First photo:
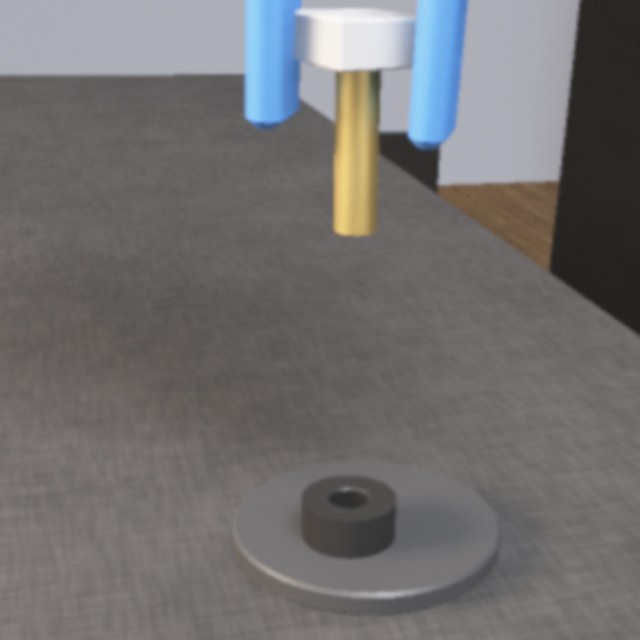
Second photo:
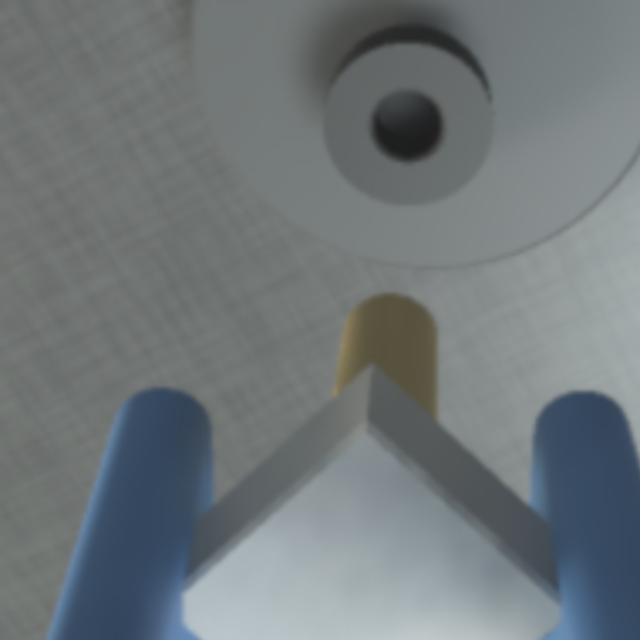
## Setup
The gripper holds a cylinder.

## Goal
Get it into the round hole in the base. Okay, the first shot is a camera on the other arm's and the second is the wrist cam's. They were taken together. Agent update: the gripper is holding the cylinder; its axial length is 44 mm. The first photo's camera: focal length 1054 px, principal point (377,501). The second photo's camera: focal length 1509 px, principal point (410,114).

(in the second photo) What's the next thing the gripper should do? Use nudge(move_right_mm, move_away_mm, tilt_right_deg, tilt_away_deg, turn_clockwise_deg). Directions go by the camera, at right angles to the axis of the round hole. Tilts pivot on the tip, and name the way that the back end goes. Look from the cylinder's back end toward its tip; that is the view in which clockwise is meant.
nudge(0.0, 0.0, 0, 0, 0)
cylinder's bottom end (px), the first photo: (355,230)
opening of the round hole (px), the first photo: (349,497)
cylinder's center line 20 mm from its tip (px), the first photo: (357,136)
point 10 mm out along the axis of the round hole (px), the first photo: (350,462)
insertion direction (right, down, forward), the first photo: [-0.03, 0.87, 0.49]
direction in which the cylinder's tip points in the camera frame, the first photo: [-0.03, 0.87, 0.49]
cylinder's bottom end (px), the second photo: (390,337)
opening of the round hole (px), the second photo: (408,126)
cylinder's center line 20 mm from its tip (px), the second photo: (381,440)
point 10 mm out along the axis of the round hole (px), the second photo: (406,148)
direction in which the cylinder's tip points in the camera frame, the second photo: [0.02, -0.30, 0.95]
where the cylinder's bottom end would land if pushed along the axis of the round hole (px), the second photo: (408,125)
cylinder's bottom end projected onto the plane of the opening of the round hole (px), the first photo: (349,497)
